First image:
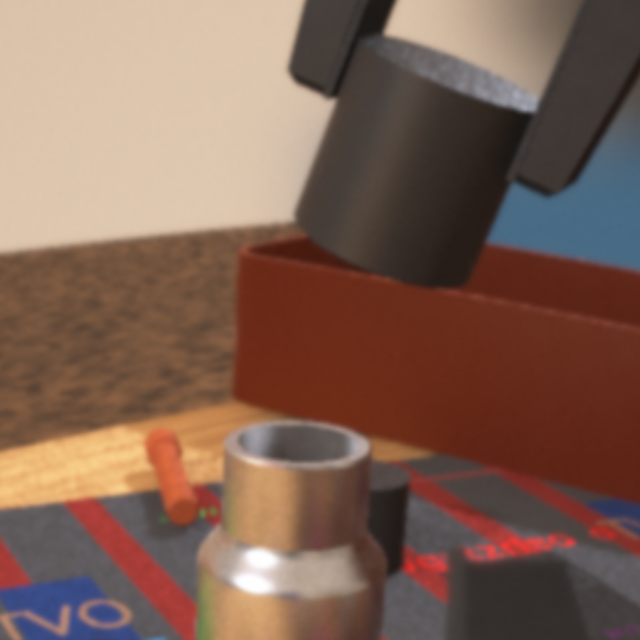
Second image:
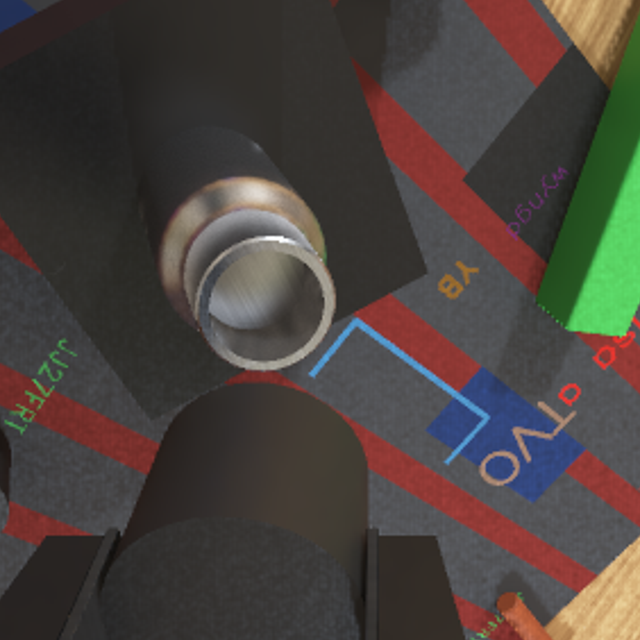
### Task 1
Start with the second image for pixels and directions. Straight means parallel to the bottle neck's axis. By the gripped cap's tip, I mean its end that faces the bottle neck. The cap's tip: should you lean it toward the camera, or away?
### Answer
toward

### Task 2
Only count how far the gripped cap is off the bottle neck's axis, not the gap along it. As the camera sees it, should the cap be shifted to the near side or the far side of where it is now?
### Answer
the near side

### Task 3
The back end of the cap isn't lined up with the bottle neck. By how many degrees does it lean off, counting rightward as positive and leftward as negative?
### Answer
-17°

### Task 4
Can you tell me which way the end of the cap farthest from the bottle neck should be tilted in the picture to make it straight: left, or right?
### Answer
Right

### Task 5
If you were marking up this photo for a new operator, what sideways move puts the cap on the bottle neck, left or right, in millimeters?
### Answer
Right, 8.7 mm
